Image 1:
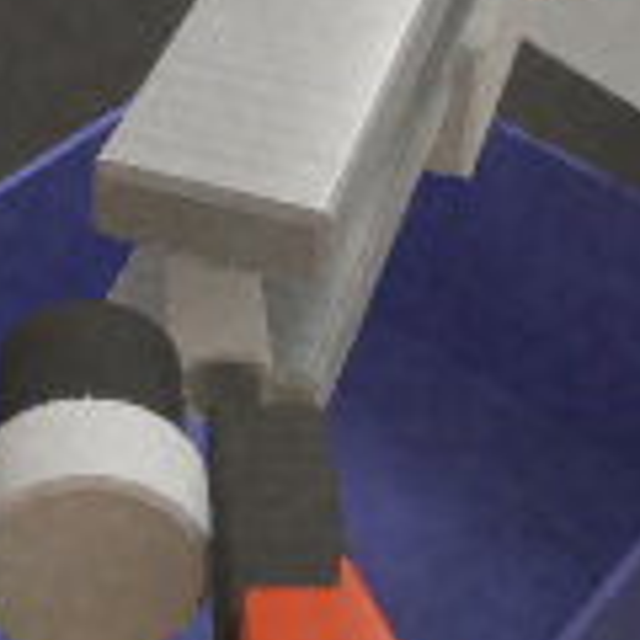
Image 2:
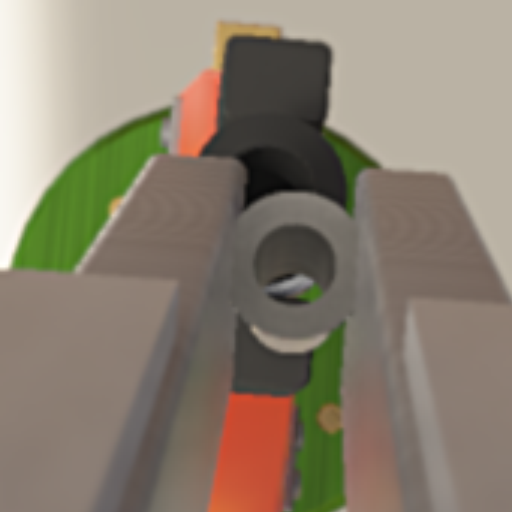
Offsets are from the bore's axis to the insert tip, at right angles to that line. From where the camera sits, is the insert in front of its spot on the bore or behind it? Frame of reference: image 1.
behind
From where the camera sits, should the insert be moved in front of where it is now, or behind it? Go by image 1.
in front
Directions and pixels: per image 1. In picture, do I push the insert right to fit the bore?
No
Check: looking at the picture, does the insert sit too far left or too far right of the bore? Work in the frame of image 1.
Too far right
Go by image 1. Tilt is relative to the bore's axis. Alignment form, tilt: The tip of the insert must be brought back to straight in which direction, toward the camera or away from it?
The tip must be brought back 4° toward the camera.
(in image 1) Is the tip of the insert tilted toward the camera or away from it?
away
